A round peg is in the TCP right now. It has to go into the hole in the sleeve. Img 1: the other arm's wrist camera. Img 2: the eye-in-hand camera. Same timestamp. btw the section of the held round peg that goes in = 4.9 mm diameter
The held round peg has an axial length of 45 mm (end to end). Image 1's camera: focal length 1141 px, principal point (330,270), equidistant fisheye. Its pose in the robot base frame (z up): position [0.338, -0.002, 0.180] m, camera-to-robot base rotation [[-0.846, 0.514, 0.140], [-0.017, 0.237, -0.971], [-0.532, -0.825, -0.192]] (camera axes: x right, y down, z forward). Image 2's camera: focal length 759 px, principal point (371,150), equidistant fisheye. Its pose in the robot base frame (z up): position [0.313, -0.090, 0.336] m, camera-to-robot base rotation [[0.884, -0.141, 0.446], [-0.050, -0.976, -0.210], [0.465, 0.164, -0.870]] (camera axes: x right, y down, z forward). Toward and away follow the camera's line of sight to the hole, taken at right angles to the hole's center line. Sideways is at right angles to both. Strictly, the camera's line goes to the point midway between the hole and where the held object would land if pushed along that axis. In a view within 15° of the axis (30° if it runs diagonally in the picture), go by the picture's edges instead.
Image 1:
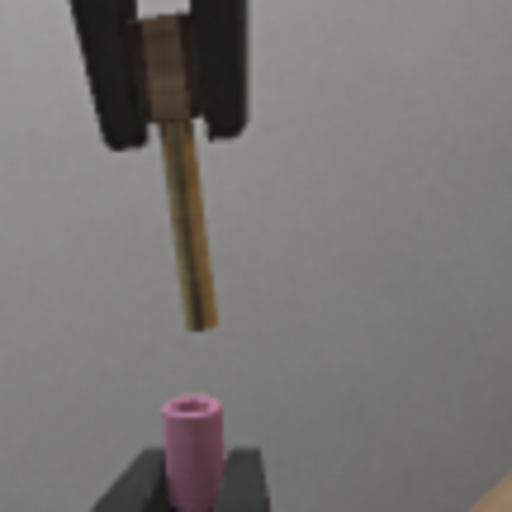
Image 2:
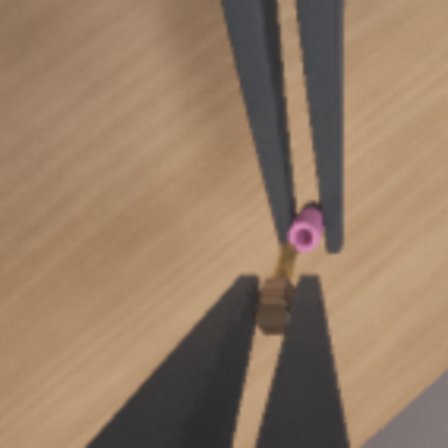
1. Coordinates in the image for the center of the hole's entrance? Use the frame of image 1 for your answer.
(191,404)

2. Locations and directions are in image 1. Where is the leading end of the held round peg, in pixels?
(202,326)

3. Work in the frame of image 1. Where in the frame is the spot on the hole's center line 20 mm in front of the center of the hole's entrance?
(183,273)

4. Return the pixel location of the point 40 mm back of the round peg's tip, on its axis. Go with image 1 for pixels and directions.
(166,47)

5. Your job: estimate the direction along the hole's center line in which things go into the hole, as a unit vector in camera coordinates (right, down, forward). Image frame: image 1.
[0.02, 0.97, 0.24]

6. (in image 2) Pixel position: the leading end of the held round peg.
(288,250)

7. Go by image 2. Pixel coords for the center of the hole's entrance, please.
(303,237)

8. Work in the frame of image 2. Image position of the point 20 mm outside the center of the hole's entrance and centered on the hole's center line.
(293,262)

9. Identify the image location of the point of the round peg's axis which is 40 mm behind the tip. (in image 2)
(275,310)

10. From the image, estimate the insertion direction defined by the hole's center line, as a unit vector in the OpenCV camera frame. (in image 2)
[0.05, -0.21, 0.98]

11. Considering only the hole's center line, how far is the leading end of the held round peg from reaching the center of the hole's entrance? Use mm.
12 mm

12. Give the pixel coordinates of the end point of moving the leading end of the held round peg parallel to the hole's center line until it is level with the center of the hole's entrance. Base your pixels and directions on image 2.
(295,236)

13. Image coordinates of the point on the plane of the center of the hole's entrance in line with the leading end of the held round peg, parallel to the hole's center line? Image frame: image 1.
(206,406)

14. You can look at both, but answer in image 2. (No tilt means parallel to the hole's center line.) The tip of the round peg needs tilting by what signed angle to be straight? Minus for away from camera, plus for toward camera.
+2°

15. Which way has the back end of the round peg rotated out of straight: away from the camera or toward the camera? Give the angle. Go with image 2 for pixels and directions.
Toward the camera, 2°

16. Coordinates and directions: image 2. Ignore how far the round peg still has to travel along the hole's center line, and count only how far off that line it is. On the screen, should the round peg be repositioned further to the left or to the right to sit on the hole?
It should be repositioned further to the right.
